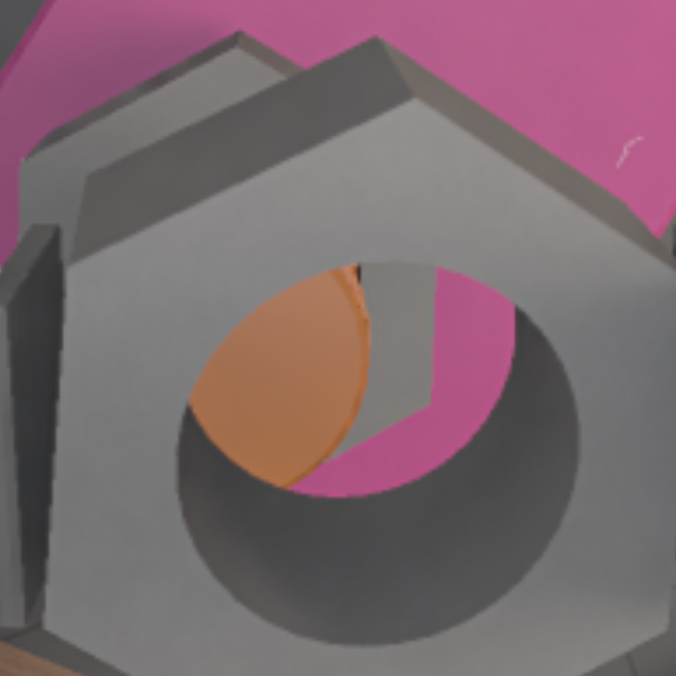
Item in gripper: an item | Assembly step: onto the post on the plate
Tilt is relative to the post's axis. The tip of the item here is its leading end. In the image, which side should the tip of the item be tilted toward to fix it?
Right
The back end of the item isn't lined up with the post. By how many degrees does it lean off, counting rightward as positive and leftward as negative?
+3°
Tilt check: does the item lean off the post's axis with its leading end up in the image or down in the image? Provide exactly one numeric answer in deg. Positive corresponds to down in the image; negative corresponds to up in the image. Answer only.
-6
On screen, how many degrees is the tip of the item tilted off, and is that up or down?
6°, up
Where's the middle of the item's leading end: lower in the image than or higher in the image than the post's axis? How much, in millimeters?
Higher, 4 mm
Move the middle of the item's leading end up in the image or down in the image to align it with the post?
Down
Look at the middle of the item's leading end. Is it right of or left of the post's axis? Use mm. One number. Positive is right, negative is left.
9
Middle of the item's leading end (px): (349, 336)
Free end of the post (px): (221, 363)
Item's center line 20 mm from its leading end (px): (381, 454)
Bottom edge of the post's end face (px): (222, 501)
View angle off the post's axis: 16°
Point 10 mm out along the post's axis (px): (217, 401)
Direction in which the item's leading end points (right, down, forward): [-0.16, -0.15, 0.98]
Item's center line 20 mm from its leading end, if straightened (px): (364, 422)
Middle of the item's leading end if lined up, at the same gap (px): (217, 399)
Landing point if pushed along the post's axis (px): (343, 304)
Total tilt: 7°
